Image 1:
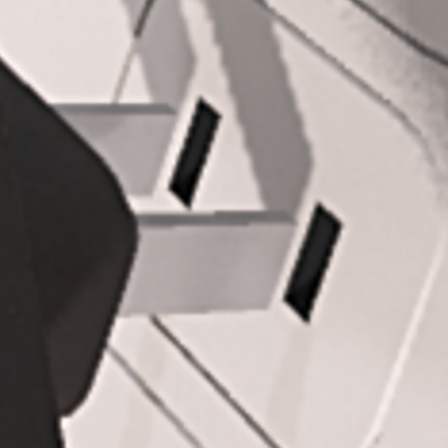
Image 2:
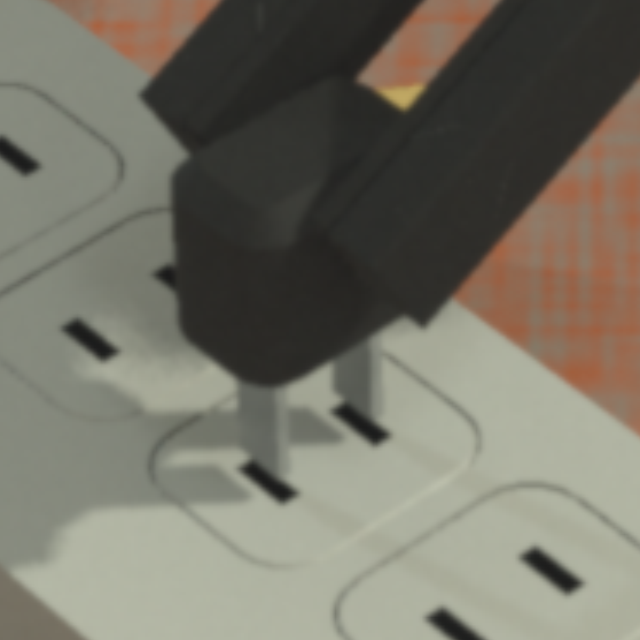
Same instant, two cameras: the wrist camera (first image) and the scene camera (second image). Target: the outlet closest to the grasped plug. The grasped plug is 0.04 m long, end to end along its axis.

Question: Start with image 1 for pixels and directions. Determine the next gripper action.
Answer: It's lined up and straight, so slide it straight in.
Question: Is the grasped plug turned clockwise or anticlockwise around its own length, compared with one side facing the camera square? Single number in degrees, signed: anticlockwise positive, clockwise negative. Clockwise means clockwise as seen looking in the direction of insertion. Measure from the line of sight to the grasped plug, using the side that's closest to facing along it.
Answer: -34
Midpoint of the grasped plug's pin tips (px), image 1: (220, 202)
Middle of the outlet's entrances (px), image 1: (251, 205)
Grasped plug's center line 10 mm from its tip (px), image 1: (102, 205)
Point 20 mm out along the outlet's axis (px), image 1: (11, 209)
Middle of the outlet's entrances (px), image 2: (314, 452)
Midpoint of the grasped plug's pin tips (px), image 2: (311, 434)
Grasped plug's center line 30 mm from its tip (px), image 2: (303, 215)
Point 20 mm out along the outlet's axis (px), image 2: (309, 308)
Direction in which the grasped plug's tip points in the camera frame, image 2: [0.05, 0.75, 0.66]
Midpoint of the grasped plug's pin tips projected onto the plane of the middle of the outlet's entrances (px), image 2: (312, 452)
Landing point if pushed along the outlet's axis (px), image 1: (249, 202)
